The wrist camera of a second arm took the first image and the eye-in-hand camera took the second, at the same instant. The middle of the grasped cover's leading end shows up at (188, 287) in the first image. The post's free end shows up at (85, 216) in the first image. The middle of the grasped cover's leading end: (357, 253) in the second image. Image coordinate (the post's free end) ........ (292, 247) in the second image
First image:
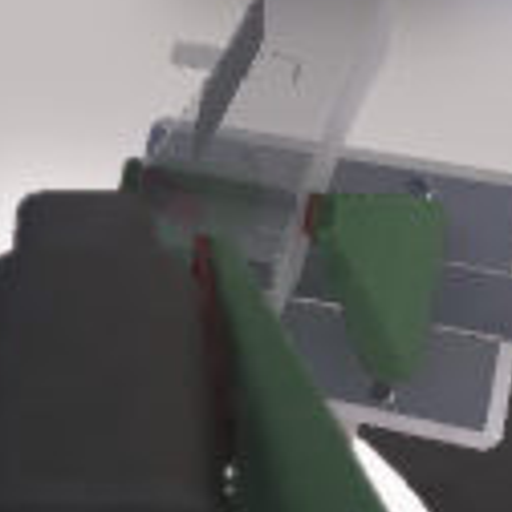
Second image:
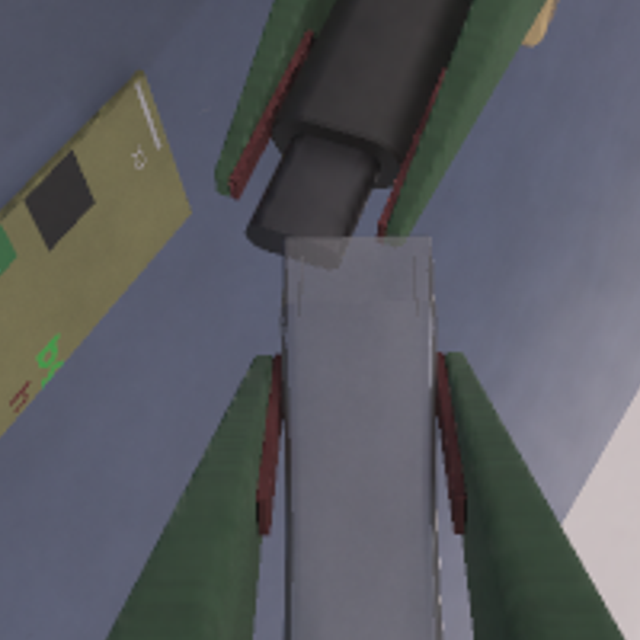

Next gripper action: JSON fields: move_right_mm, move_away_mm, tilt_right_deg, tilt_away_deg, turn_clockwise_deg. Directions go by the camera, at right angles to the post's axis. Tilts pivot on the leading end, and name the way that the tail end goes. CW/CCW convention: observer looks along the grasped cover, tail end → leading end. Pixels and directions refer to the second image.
{"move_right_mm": -9.6, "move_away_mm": 15.5, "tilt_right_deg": -22, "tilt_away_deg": -3, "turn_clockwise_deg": 0}
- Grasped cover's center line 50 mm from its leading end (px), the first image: (282, 99)
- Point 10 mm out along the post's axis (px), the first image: (85, 180)
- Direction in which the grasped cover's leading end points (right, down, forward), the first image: [-0.35, 0.49, -0.80]
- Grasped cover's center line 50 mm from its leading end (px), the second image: (362, 596)
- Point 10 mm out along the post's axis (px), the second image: (269, 296)
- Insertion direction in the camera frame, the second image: [0.34, -0.80, 0.50]
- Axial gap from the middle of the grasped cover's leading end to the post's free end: 5.4 mm
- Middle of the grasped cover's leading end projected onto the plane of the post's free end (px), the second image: (369, 225)
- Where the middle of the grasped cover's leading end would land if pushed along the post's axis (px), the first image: (191, 309)

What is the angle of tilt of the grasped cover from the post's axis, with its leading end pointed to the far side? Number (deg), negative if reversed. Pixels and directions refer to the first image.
+7

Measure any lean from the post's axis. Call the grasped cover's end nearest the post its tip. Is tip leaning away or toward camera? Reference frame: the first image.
away

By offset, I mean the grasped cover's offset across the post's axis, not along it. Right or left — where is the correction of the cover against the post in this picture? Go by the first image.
Left

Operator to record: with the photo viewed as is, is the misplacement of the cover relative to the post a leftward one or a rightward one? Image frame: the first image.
Rightward

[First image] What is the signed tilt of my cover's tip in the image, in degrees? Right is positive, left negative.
-21°

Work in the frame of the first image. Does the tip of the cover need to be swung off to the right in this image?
Yes.
